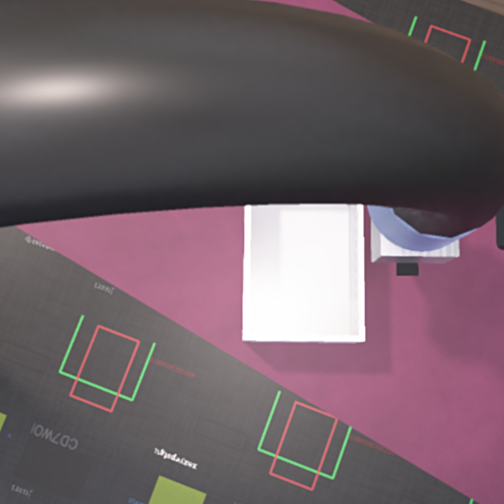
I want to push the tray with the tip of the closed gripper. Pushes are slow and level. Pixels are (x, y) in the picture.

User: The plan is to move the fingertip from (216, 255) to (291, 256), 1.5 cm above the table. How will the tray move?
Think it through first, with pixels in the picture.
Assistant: In the picture, it goes mostly right.
The center of mass is at (300, 258).
The push's line passes through the center of mass.
Pushing right, through the center of mass, slides it with almost no turn.
Answer: It slides along with almost no turn.
